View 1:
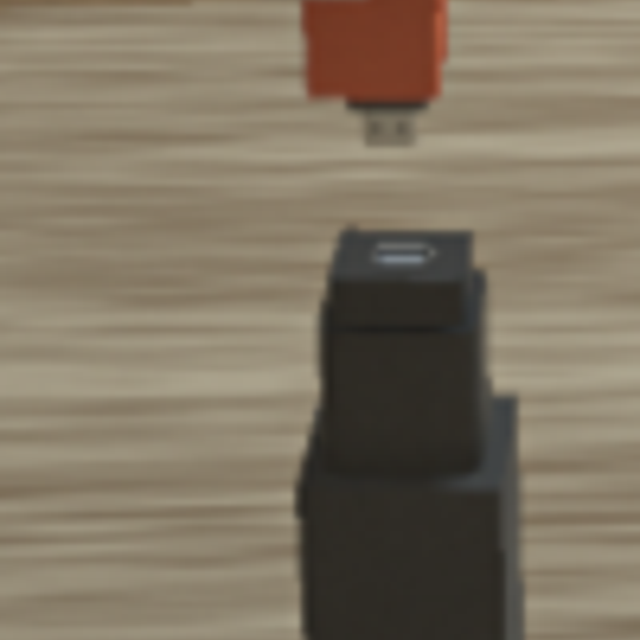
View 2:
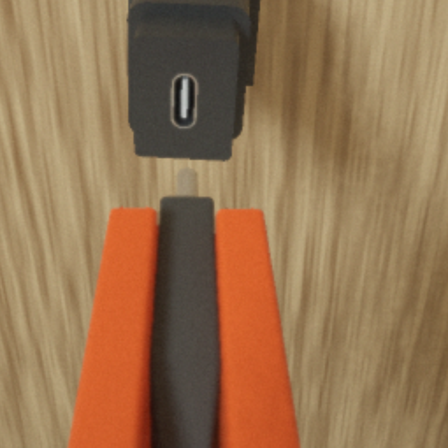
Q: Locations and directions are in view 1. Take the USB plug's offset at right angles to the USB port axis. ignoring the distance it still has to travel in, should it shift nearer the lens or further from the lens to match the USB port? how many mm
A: further from the lens, 1.4 mm

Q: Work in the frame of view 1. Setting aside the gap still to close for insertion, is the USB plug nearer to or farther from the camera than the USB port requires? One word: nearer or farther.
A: nearer

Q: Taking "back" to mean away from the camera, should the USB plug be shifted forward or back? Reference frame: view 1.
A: back

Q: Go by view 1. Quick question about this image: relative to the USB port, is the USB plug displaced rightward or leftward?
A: It's displaced leftward.

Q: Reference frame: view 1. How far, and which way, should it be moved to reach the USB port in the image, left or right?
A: 0.9 mm right

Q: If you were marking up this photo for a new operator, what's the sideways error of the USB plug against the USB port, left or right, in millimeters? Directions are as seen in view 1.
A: Left, 0.9 mm
